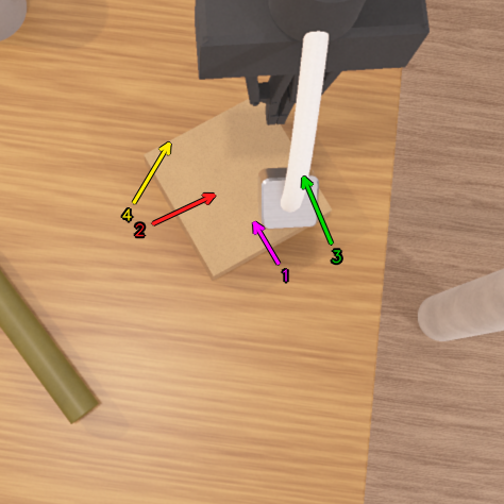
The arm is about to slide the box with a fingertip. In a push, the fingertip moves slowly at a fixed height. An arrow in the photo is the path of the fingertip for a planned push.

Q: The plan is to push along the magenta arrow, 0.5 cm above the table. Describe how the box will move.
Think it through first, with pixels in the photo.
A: The push goes from (278, 263) to (254, 223).
In the photo, it goes mostly up.
The center of mass is at (236, 186).
The push's line passes through the center of mass.
Pushing up, through the center of mass, slides it with almost no turn.
Answer: It slides along with almost no turn.
